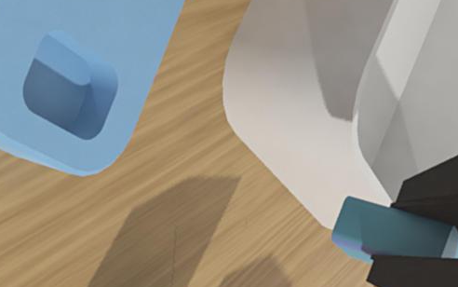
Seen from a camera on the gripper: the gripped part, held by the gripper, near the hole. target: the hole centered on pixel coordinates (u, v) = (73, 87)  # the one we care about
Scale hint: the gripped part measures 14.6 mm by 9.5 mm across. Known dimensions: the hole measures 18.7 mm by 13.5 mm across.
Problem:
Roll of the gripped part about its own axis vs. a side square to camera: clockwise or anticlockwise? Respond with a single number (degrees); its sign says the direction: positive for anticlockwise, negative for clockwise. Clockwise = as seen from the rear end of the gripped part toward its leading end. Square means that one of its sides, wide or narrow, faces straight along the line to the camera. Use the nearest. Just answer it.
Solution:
-11
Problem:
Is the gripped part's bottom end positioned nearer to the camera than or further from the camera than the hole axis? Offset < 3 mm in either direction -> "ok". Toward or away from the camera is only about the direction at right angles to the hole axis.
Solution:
further
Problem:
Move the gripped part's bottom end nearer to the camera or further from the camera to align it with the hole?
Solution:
nearer
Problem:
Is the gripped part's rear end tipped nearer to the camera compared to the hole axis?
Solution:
no
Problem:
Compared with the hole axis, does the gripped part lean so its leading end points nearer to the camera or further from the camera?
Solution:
nearer
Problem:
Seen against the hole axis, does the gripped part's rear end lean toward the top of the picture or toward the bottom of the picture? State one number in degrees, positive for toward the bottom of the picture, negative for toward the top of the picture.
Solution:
0
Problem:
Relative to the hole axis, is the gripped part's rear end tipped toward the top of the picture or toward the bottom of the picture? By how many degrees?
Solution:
0°
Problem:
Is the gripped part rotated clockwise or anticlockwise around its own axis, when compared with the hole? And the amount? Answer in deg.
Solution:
3° clockwise
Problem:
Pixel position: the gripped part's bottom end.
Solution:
(349, 227)
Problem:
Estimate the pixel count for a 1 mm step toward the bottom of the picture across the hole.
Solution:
6.3
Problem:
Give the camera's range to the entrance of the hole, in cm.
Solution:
13.4 cm
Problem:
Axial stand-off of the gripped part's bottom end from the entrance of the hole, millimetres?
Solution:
34.4 mm
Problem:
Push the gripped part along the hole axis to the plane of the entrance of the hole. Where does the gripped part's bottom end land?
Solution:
(208, 184)
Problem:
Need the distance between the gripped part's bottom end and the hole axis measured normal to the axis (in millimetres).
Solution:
44.7
